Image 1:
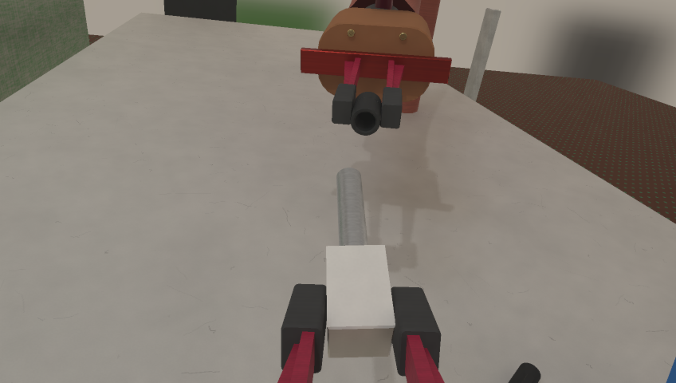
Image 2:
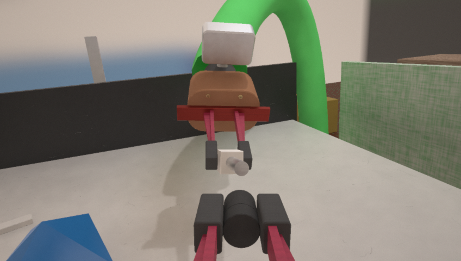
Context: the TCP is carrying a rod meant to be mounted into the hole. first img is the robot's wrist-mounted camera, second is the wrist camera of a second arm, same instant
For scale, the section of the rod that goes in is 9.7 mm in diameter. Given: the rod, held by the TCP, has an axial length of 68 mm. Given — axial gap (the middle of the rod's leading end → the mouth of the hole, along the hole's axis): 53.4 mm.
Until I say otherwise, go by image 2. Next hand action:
Swing the rod's back end 10° to the right and 11° toward the viewer, pivoting on its leading end. Shift the rod 3 mm to the left and 1 mm toward the viewer. Then guide it straight in.
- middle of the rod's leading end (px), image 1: [348, 176]
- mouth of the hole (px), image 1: [365, 122]
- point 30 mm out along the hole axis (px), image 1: [360, 149]
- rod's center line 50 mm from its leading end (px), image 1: [356, 287]
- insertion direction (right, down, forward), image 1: [0.12, -0.54, 0.83]
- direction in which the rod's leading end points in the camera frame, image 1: [-0.03, -0.71, 0.70]
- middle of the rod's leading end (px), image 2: [241, 168]
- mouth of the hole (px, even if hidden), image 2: [239, 204]
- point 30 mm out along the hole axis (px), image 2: [238, 181]
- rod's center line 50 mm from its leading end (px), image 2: [230, 161]
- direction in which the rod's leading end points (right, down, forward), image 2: [0.15, 0.00, -0.99]
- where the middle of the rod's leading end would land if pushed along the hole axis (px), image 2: [245, 205]
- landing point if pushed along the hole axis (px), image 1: [359, 122]
